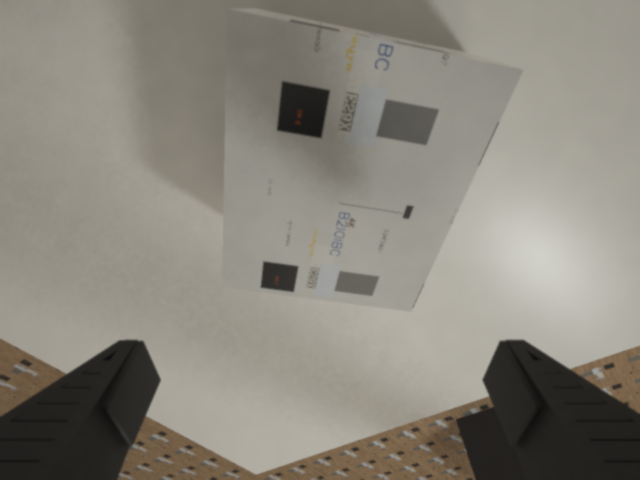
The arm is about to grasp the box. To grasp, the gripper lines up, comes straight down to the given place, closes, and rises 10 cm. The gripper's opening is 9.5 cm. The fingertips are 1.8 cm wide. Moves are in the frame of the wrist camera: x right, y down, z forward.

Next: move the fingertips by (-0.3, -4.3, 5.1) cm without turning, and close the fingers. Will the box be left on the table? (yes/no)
yes

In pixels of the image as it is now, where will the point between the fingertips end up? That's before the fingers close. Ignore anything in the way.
(312, 219)

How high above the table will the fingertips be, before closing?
2.7 cm
